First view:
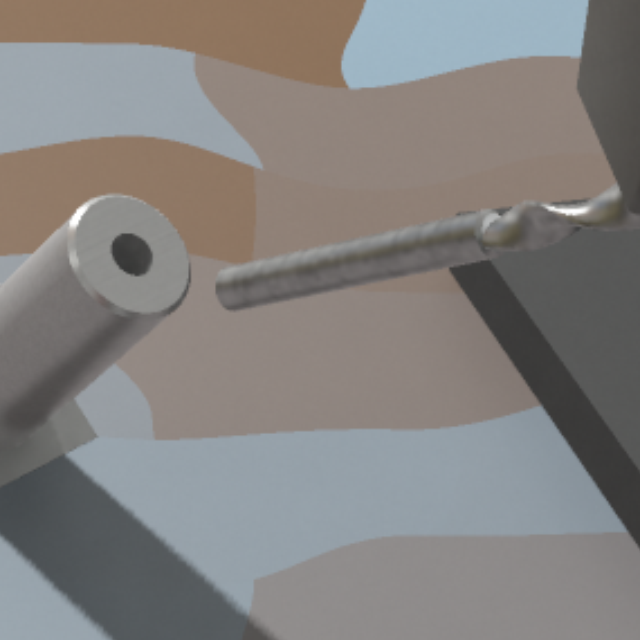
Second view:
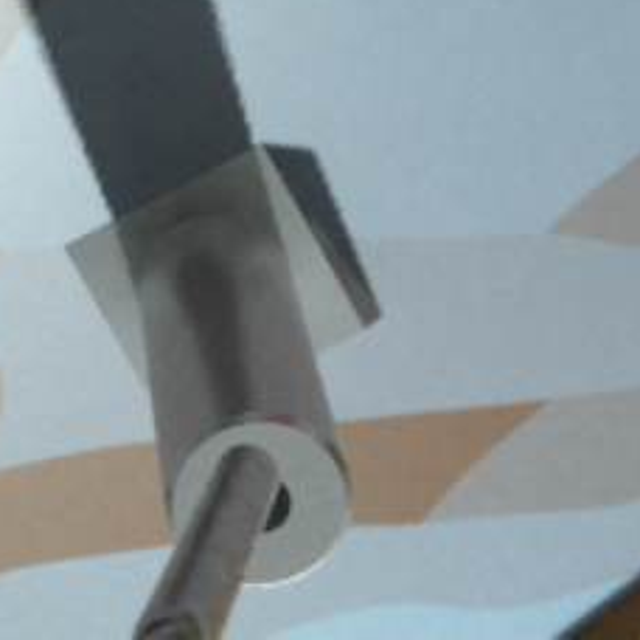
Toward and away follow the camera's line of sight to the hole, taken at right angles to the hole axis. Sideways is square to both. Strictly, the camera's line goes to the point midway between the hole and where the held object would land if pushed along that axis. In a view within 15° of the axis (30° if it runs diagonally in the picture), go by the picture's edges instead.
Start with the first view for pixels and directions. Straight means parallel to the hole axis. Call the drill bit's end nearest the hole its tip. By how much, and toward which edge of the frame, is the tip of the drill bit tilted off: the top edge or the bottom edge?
20° toward the top edge
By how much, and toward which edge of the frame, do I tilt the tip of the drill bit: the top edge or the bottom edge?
20° toward the bottom edge
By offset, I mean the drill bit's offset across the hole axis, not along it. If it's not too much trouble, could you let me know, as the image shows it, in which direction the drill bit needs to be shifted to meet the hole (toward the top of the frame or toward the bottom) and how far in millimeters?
Toward the top of the frame, 6.3 mm
